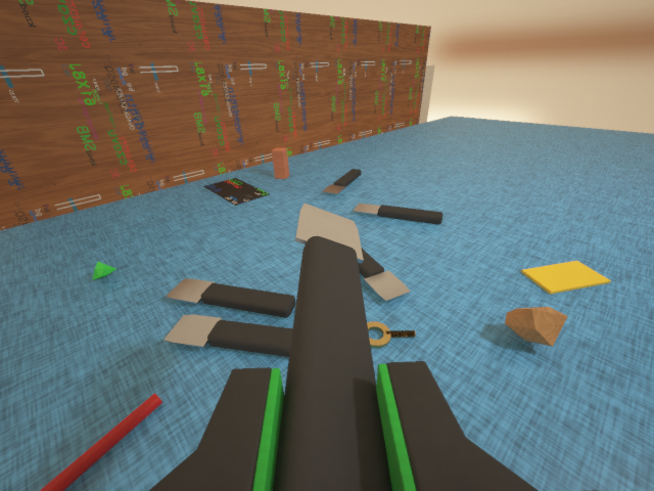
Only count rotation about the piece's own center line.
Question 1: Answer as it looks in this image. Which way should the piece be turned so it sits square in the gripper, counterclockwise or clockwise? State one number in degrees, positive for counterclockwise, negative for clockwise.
+24

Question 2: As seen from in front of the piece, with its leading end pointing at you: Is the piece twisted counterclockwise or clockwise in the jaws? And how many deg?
24° counterclockwise

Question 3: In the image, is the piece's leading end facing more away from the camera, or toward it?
Away
